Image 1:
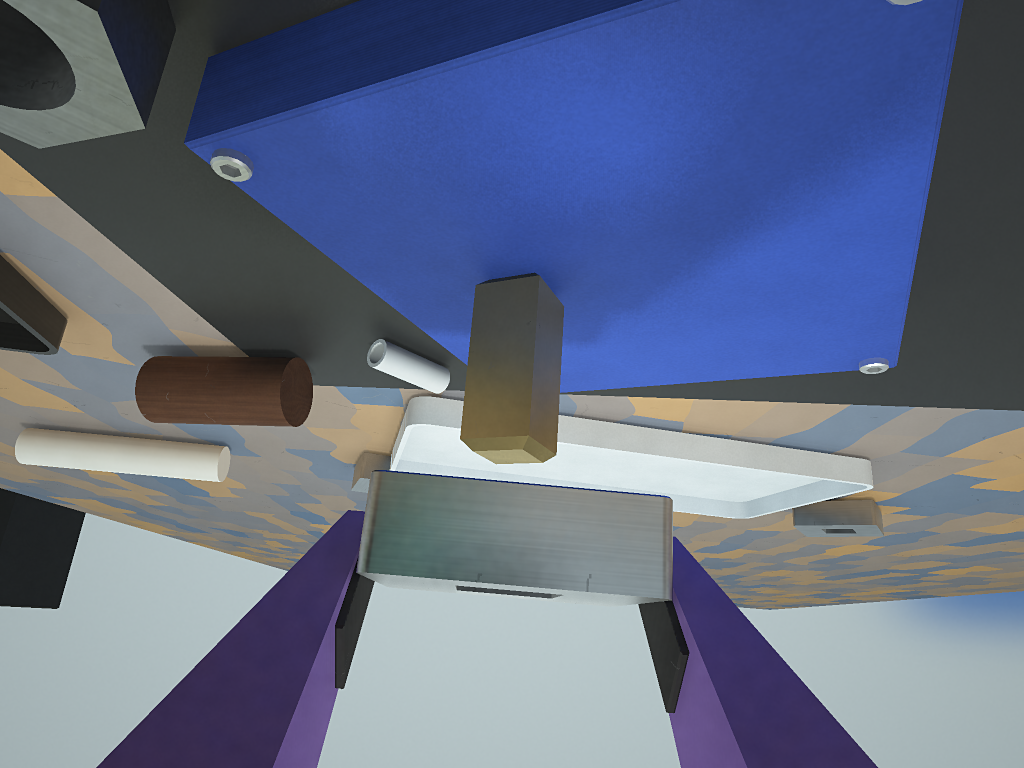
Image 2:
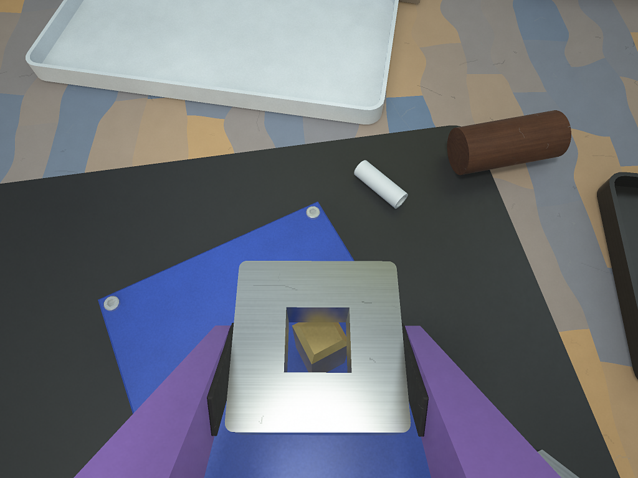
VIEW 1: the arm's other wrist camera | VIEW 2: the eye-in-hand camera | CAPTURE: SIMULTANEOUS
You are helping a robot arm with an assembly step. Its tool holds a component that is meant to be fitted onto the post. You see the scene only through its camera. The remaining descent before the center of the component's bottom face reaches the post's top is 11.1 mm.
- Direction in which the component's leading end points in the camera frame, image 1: [0.08, -0.94, 0.33]
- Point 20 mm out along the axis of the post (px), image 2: (321, 315)
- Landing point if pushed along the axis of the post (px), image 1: (517, 447)
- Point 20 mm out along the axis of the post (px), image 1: (500, 561)
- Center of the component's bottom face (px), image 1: (513, 506)
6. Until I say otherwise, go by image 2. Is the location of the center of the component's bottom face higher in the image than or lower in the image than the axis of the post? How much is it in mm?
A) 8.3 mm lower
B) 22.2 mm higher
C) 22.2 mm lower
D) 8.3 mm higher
A
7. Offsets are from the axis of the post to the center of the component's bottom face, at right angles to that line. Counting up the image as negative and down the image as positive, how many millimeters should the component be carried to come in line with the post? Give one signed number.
-8.3 mm
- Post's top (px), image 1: (508, 457)
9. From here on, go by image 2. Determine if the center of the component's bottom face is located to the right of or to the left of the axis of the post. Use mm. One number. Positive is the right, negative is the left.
-1.2
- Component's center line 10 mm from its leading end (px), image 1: (509, 563)
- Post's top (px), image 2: (320, 333)
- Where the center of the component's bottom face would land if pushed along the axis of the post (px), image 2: (317, 358)
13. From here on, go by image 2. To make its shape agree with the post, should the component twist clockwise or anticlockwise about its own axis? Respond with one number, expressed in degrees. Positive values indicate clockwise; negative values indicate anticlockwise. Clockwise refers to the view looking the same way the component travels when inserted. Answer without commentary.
-28
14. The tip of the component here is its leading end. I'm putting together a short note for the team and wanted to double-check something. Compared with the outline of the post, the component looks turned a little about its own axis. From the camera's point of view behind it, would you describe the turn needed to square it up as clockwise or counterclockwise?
Counterclockwise
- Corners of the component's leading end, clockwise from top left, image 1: (369, 468), (676, 496), (613, 533), (397, 514)
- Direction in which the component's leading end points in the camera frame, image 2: [0.00, 0.46, 0.89]
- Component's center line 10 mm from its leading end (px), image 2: (317, 343)
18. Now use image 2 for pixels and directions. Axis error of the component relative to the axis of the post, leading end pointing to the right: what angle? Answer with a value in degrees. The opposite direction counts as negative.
0
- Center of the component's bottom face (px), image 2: (317, 351)
